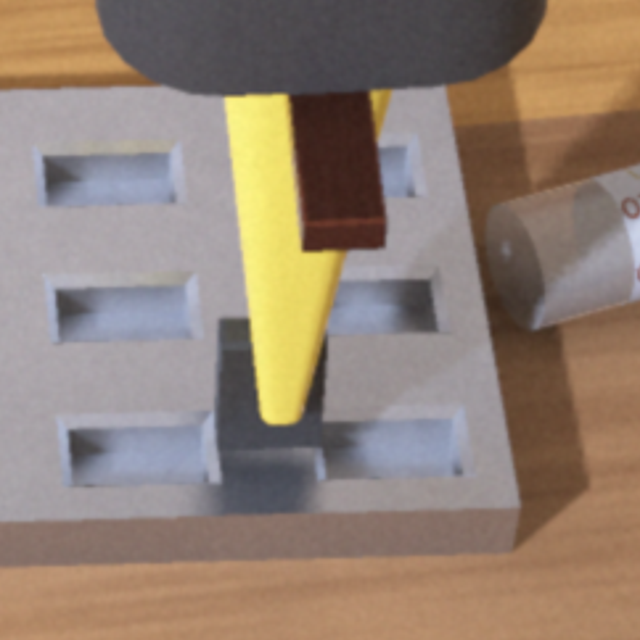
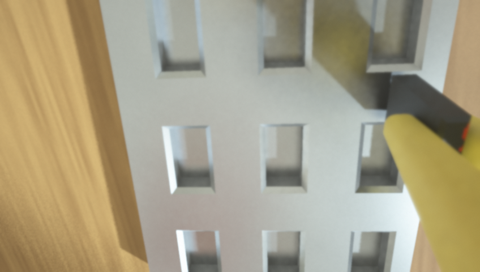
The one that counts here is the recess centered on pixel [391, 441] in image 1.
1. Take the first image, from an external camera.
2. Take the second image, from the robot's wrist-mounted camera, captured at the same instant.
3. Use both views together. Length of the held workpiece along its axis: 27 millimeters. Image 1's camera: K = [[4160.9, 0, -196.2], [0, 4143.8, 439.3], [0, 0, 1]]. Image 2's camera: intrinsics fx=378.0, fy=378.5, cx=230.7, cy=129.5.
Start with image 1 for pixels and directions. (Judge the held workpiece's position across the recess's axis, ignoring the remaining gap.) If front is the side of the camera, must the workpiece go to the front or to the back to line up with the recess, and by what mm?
To the back, 5.0 mm.

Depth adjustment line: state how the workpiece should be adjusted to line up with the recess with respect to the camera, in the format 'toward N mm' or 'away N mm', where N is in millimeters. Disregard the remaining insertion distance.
away 5.0 mm

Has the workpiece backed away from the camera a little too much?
No

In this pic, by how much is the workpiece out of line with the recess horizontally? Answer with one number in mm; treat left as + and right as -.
+18.5 mm

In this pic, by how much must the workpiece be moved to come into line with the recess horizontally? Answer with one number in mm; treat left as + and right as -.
-18.5 mm

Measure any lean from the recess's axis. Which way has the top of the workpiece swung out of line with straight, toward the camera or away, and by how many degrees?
Toward the camera, 4°

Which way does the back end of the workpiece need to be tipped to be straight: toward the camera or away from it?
The back end needs to be tipped away from the camera.

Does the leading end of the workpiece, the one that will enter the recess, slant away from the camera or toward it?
away
